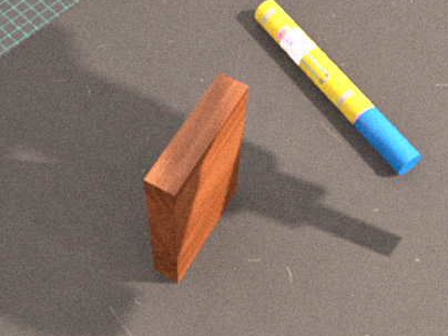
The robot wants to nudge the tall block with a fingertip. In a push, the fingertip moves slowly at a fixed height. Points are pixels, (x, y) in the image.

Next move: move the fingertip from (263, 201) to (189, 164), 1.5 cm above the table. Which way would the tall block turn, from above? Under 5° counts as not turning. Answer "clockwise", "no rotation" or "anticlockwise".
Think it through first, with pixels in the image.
In the image, it goes mostly left.
The center of mass is at (196, 186). Projected to the push's height, it's at (196, 218).
The push's line passes above the center of mass.
Pushing left, above the center of mass, turns it counterclockwise.
Answer: anticlockwise
